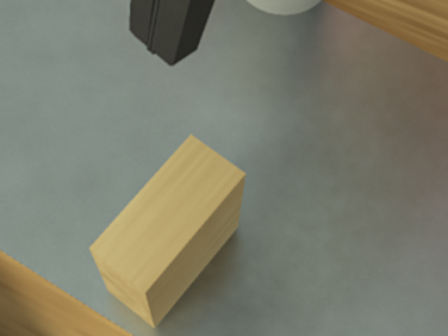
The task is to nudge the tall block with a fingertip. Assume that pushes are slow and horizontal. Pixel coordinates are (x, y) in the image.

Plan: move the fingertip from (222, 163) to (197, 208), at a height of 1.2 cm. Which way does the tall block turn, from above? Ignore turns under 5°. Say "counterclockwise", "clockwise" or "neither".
neither

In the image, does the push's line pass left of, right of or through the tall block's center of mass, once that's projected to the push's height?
Through it

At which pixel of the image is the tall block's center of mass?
(171, 236)

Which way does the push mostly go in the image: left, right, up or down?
down
